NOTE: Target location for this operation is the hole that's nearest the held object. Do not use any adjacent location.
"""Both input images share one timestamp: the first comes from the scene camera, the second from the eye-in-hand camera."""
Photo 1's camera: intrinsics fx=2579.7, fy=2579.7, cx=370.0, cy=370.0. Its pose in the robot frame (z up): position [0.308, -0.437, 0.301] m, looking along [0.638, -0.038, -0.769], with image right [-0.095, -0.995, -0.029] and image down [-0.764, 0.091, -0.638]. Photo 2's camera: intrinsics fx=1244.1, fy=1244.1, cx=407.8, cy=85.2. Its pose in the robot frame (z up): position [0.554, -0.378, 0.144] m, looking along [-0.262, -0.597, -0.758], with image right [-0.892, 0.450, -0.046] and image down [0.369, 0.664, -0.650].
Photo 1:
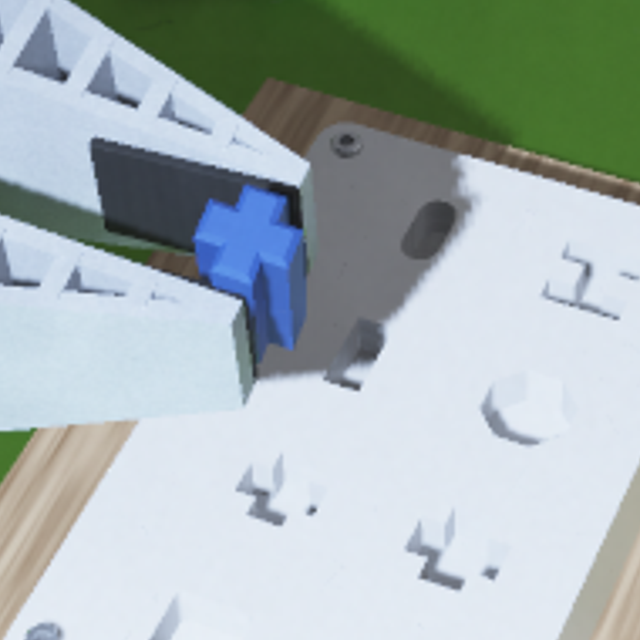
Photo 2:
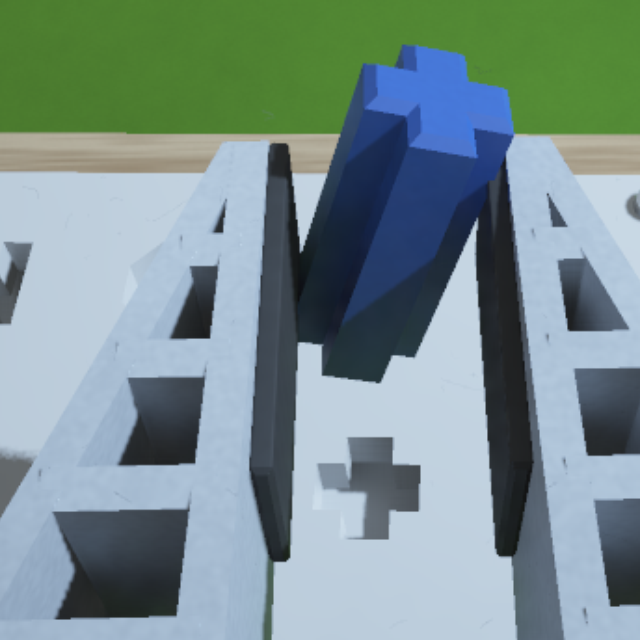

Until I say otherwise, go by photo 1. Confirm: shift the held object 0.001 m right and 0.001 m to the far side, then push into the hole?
No. Tilt the held object's upper end 20 deg to the far side, pivoting on its tip. Turn it 4 deg clockwise, as seen from its upper end. Then make that move, and slide it straight in.
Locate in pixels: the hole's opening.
[281, 489]
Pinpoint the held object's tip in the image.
[257, 319]
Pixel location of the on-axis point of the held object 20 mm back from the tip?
[251, 264]
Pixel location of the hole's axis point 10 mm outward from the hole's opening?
[277, 447]
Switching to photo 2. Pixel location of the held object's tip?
[348, 331]
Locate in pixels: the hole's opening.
[367, 486]
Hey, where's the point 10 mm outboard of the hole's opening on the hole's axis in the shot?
[360, 451]
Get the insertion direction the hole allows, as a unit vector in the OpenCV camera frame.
[0.05, 0.65, 0.76]
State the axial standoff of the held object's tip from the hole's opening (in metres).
0.039
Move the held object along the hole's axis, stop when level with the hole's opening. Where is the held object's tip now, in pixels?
[375, 493]
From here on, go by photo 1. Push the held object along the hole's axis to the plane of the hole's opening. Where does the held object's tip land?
[273, 492]
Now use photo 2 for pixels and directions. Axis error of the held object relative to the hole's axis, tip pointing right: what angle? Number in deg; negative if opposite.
-20
